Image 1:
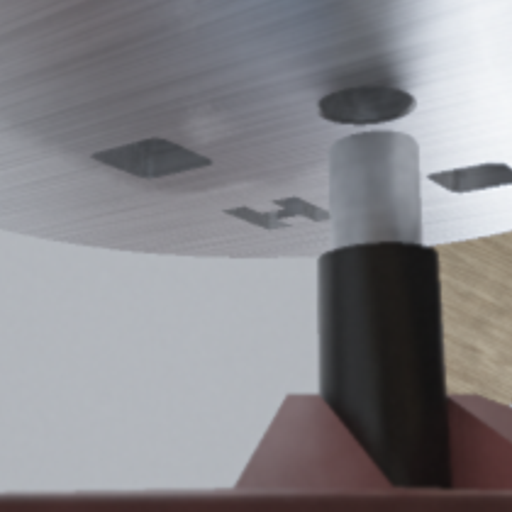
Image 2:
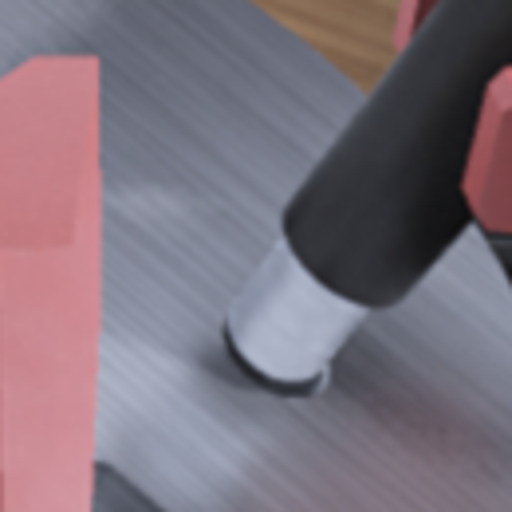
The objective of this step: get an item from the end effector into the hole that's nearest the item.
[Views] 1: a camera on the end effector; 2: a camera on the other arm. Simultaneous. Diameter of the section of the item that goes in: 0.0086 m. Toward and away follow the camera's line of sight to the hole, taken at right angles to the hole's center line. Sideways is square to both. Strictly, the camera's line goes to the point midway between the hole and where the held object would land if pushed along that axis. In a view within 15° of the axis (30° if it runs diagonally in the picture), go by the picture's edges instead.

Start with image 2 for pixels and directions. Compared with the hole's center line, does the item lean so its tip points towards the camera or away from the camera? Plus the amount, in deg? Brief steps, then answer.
If it were straight, the item would be seen about 51° from end-on
It's seen about 51° from end-on
Its tail end leans 51 - 51 = 0°
Answer: 0 deg
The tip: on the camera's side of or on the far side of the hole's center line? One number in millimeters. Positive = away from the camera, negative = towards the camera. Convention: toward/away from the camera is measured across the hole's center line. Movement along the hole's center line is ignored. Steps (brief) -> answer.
Image 2: tip at (273, 337), hole at (276, 350)
Image 1: tip at (372, 146), hole at (365, 106)
Let g be the gap along the axis, d the offset away from image 2's camera, and s the offset to the right in image 2
s ≈ -0.8 mm
In image 2 it looks 0.7 mm out along the axis: 0.77 g + 0.63 d = 0.7
In image 1 it looks 3.8 mm out along the axis: 0.93 g - 0.31 d - 0.2 s = 3.8
Solving: g = 3.0 mm, d = -2.6 mm
Answer: -2.6
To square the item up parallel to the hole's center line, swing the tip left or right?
Right
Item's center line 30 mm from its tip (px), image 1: (384, 457)
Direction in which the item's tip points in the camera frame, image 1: [0.00, -0.99, 0.16]
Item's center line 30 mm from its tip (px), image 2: (486, 79)
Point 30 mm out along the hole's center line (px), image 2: (470, 89)
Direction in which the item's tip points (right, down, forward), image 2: [-0.46, 0.69, 0.55]
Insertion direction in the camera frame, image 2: [-0.43, 0.72, 0.54]
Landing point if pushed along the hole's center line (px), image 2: (256, 361)
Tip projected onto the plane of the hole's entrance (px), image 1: (373, 116)
